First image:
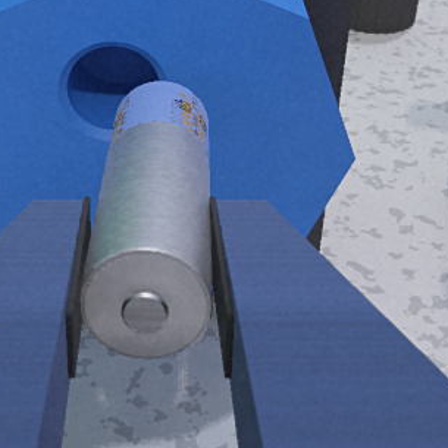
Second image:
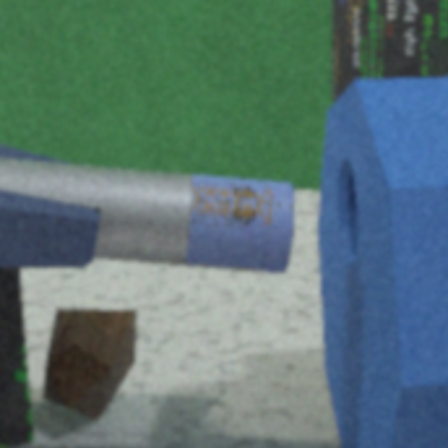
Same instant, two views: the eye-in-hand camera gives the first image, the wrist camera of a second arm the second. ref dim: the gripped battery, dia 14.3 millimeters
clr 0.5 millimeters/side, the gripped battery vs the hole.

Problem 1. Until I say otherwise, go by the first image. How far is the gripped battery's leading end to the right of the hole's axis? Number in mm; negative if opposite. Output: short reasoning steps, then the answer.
Tip at (161, 124), hole at (113, 93)
Gap along the axis ≈ 10.8 mm
Pushed straight in, it lands at (160, 92)
Its miss has a component of 47.4 px to the right
Scale that way ≈ 6.2 px/mm
Offset = 47.4 / 6.2 = 7.6 mm
Answer: 7.6
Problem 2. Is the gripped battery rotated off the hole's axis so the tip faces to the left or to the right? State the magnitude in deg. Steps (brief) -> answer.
Tip at (161, 124)
50 mm back along its center line: (145, 307)
If it were straight, that would be at (166, 349)
The difference has a component of 22.6 px to the left
At about 9.32 px/mm, that's 22.6 / 9.32 = 2.4 mm
Its rear end leans asin(2.4 / 50) = 3° that way, so its tip points to the right
Answer: 3 degrees right
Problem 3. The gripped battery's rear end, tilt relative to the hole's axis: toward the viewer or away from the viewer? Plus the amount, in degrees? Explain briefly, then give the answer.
If it were straight, the gripped battery would be seen about 29° from end-on
It's seen about 23° from end-on
Its rear end leans 29 - 23 = 6° toward the viewer, so its tip points away from the viewer
Answer: 6 degrees toward
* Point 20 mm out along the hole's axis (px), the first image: (109, 157)
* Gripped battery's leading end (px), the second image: (289, 228)
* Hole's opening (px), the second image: (347, 212)
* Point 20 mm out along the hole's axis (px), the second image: (226, 217)
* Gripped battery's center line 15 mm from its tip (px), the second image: (193, 220)
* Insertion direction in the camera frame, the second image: [0.99, -0.03, 0.11]
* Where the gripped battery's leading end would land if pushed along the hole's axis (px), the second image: (356, 225)
